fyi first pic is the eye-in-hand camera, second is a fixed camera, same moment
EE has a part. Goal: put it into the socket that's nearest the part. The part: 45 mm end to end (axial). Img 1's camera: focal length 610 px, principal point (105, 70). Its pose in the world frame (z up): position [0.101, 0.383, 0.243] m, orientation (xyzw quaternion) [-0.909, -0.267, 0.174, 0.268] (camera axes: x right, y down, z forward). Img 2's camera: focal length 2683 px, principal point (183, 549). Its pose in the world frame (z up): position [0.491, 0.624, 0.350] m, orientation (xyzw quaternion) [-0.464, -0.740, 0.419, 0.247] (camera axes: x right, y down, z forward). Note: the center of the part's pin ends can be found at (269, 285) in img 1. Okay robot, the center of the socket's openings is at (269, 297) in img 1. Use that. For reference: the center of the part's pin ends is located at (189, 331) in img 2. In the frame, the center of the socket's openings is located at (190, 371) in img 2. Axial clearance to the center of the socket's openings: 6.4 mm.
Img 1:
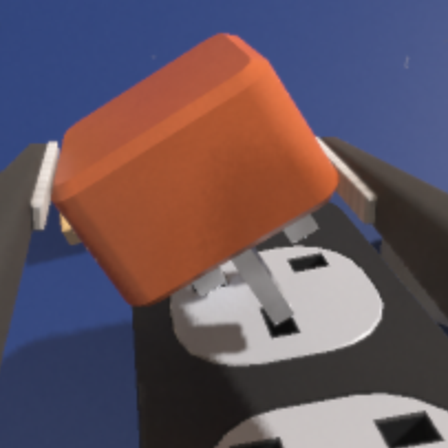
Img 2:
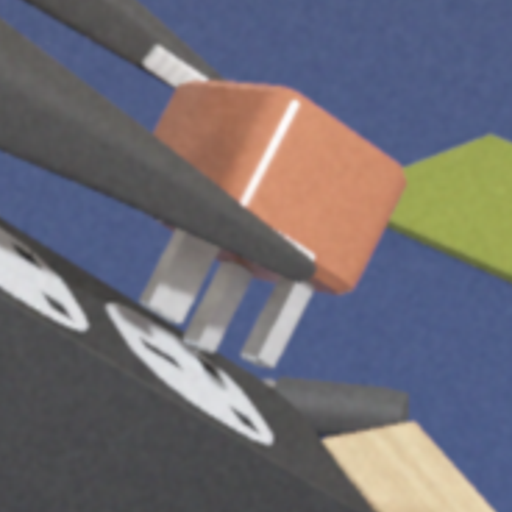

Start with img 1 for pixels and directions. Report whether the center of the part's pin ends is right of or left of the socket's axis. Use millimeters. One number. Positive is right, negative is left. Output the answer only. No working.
1
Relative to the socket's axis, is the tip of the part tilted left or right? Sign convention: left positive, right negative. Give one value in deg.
-21
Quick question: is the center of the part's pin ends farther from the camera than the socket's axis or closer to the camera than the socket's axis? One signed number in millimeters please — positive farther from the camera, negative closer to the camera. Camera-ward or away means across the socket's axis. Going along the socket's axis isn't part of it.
-5
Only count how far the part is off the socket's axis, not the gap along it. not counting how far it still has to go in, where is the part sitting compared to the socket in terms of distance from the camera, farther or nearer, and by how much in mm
nearer, 5 mm
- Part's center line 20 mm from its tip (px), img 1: (216, 205)
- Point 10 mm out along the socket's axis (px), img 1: (261, 254)
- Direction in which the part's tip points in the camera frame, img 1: [0.56, 0.81, 0.18]
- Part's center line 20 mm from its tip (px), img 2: (237, 238)
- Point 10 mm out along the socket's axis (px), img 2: (221, 330)
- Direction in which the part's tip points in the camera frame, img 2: [-0.45, 0.89, -0.07]
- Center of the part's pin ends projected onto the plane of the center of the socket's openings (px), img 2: (168, 358)
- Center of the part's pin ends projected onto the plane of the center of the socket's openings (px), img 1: (275, 313)
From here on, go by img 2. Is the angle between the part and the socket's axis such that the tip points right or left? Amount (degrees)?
10 degrees right
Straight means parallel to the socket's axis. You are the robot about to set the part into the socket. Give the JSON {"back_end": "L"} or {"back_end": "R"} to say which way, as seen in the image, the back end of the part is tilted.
{"back_end": "L"}
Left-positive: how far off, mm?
5 mm
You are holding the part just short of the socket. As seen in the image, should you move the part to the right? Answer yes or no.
Yes
